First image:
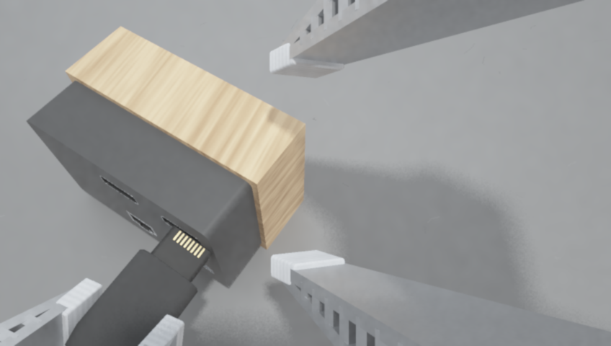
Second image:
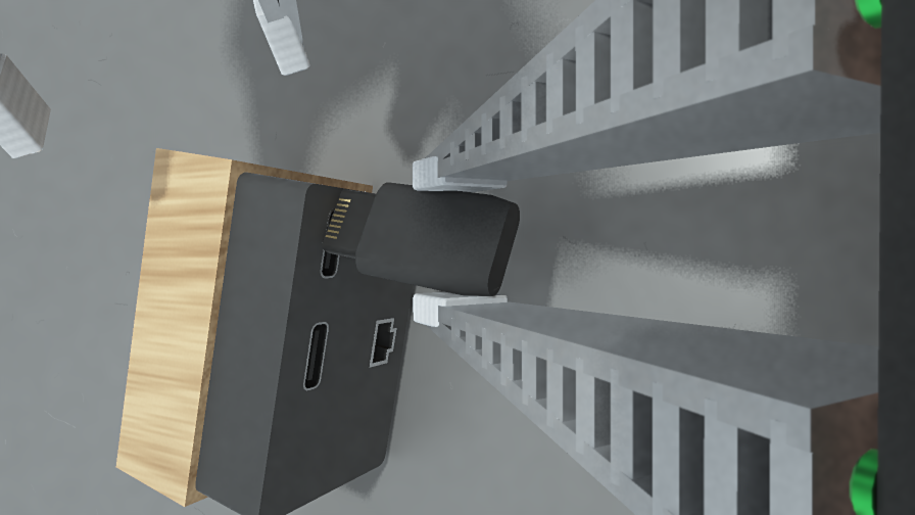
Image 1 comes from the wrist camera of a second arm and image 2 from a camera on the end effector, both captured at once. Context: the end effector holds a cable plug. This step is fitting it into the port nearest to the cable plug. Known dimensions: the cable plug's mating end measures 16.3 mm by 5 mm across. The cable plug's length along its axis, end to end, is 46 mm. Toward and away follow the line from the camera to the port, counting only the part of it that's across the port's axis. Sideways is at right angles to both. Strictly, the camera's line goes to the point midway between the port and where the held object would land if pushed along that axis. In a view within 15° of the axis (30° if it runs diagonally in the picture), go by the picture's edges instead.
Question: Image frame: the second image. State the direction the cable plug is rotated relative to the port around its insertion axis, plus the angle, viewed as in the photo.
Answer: clockwise, 19°
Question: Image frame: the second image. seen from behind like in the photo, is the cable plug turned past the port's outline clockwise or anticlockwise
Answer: clockwise
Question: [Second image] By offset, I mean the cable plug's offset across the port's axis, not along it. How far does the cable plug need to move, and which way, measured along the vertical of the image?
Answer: 6 mm toward the bottom
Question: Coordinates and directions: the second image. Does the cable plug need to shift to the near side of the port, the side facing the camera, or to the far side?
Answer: far
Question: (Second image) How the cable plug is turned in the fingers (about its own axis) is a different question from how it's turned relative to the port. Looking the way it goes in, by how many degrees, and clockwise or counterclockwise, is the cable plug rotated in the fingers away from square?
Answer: It's rotated 21° clockwise away from square.
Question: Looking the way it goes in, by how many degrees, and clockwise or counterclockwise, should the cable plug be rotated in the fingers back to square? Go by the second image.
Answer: It should be rotated 21° counterclockwise back to square.
